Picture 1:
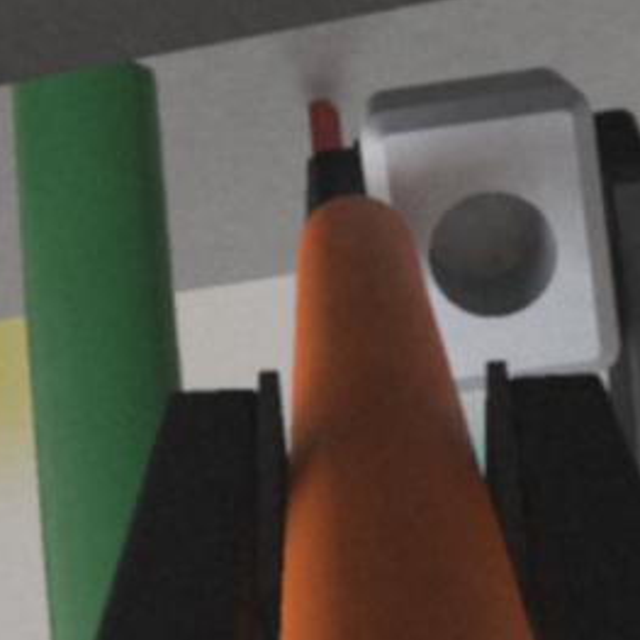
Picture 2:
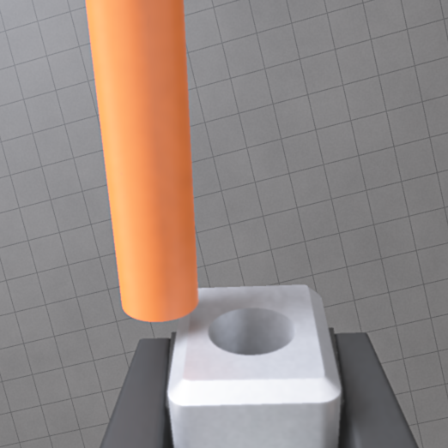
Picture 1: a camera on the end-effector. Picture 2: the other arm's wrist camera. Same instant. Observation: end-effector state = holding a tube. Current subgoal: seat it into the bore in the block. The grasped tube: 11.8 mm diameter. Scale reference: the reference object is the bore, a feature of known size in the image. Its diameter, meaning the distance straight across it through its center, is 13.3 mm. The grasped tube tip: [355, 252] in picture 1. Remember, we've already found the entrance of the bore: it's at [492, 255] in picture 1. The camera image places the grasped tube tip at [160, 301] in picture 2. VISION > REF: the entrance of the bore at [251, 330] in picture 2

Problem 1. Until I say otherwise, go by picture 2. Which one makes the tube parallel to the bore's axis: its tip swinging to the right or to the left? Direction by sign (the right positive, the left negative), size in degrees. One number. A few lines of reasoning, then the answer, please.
Tip at [160, 301]
30 mm back along its center line: [143, 103]
If it were straight, that would be at [138, 103]
The difference has a component of 5.8 px to the right
At about 7.66 px/mm, that's 5.8 / 7.66 = 0.8 mm
Its back end leans asin(0.8 / 30) = 2° that way, so its tip points to the left
=> 2
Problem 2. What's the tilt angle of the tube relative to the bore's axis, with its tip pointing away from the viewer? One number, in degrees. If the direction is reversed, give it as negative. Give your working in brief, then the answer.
If it were straight, the tube would be seen about 60° from end-on
It's seen about 60° from end-on
Its back end leans 60 - 60 = 0°
=> 0
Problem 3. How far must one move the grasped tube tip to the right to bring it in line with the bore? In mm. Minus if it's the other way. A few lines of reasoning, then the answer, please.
Tip at [160, 301], bore at [251, 330]
Gap along the axis ≈ 3.9 mm
Pushed straight in, it lands at [162, 322]
Its miss has a component of 87.9 px to the left
Scale that way ≈ 6.47 px/mm
Offset = 87.9 / 6.47 = 13.6 mm
=> 13.6
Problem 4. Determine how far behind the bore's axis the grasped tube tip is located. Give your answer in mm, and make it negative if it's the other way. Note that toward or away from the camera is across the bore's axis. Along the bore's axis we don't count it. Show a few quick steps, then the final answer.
Tip at [160, 301], bore at [251, 330]
Gap along the axis ≈ 3.9 mm
Pushed straight in, it lands at [162, 322]
Its miss has a component of 14.2 px away from the viewer
Scale that way ≈ 3.46 px/mm
Offset = 14.2 / 3.46 = 4.1 mm
=> 4.1
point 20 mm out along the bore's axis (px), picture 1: [508, 295]
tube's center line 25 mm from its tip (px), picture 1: [361, 304]
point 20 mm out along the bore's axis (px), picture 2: [247, 207]
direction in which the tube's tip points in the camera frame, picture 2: [0.04, 0.86, 0.52]
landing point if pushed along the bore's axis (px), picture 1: [355, 245]
